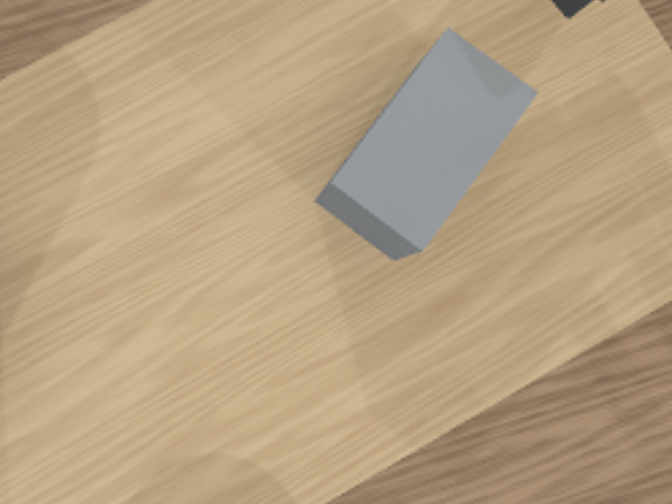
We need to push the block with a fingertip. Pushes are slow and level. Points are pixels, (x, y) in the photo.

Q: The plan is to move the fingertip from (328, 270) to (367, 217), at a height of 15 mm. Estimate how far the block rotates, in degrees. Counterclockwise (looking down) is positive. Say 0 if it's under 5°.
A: 0

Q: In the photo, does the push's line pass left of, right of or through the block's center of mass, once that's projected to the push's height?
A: Through it

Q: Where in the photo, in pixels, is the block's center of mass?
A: (419, 150)

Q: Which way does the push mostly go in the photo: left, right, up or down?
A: up
